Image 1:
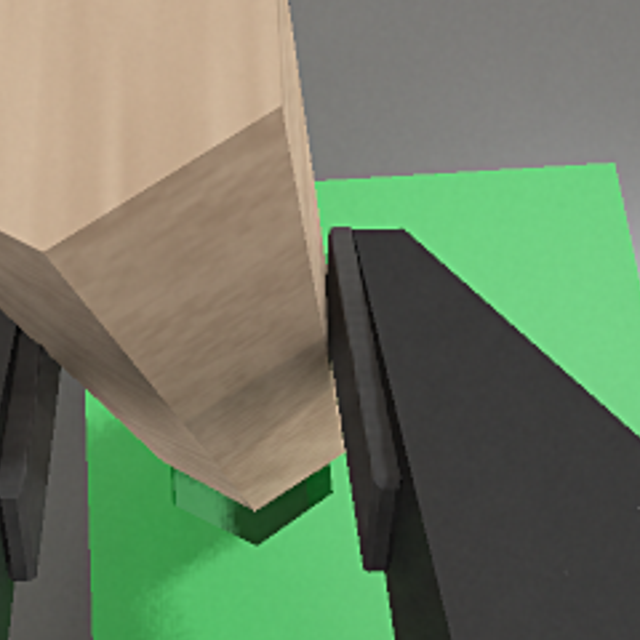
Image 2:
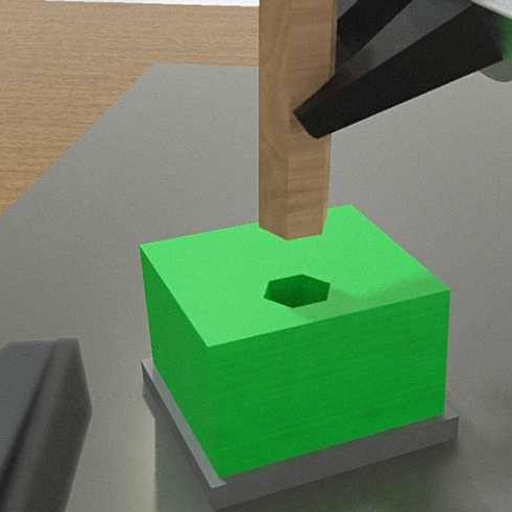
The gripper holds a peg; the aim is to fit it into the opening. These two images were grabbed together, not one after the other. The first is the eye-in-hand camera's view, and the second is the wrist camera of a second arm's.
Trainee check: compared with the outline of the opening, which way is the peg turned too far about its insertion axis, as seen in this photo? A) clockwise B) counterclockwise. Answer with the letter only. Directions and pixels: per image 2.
A
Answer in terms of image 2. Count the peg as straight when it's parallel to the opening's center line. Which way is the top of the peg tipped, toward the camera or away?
toward
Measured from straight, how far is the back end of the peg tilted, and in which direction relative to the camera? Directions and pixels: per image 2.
8°, toward the camera
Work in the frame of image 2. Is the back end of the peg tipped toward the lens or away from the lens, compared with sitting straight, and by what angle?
Toward the lens, 8°
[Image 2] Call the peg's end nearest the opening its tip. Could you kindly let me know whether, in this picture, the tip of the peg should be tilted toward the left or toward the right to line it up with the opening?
The tip should be tilted toward the right.
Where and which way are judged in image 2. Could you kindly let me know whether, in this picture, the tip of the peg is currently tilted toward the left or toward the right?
The tip is tilted toward the left.
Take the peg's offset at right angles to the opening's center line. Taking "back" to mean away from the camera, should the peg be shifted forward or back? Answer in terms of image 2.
back
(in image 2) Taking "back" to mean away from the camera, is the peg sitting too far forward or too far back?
too far forward
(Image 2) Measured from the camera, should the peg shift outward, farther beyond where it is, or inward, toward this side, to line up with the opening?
Outward
